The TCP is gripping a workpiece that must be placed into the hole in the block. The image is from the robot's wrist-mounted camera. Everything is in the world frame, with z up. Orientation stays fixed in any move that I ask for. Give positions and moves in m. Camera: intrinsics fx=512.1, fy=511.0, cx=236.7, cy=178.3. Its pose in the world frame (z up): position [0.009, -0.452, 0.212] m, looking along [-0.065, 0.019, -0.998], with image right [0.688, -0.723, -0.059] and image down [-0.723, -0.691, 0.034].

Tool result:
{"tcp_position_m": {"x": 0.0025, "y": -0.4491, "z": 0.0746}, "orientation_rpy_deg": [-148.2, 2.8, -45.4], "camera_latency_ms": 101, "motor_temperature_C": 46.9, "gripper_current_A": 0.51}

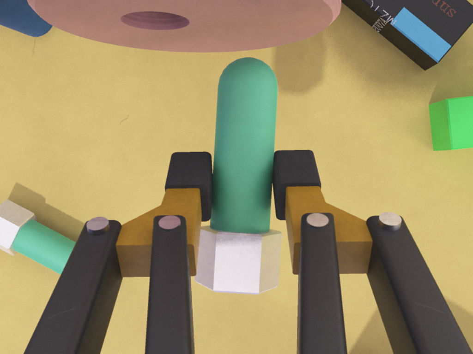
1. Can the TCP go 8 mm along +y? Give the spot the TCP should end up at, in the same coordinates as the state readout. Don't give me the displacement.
{"x": 0.0025, "y": -0.4411, "z": 0.0746}
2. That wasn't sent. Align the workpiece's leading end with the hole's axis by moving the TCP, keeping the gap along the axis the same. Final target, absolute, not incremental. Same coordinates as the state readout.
{"x": -0.0143, "y": -0.4312, "z": 0.0768}
